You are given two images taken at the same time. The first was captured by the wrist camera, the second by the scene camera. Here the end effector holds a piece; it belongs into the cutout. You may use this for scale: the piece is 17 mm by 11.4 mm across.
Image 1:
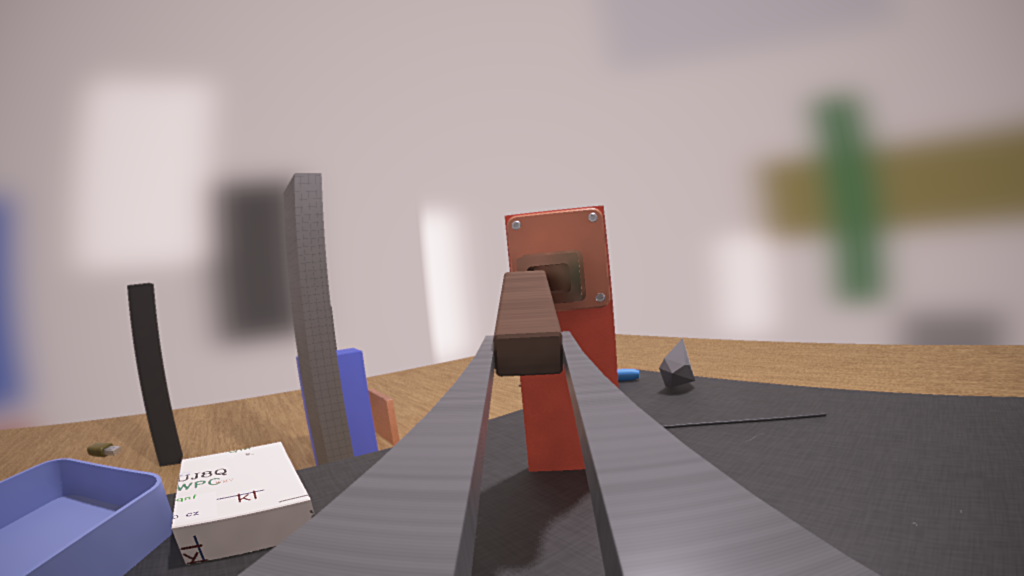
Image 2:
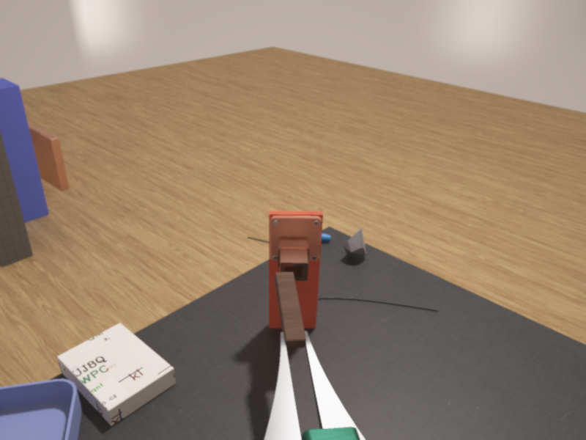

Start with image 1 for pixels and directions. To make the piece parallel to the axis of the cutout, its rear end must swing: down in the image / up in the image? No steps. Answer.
up
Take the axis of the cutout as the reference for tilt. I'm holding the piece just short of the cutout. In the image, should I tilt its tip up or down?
Down
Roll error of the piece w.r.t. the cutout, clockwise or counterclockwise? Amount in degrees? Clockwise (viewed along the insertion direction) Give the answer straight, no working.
clockwise, 3 deg
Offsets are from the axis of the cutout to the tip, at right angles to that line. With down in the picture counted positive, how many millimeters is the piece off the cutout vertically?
1.9 mm
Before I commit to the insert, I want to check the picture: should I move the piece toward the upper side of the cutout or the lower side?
Move it toward the upper side in the picture.
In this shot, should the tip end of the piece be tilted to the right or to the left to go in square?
It should be tilted to the right.
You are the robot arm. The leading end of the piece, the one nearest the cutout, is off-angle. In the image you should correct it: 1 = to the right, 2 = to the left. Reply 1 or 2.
1
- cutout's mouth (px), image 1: (549, 279)
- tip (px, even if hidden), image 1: (525, 284)
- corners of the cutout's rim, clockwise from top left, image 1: (526, 266), (568, 262), (571, 292), (529, 295)
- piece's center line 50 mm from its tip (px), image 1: (527, 321)
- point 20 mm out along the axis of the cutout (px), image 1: (545, 281)
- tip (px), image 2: (283, 275)
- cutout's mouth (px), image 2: (294, 271)
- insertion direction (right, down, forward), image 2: [-0.03, -0.49, 0.87]
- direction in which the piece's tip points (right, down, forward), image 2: [-0.14, -0.65, 0.75]
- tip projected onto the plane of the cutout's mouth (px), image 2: (283, 272)
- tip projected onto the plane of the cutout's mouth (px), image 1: (526, 283)
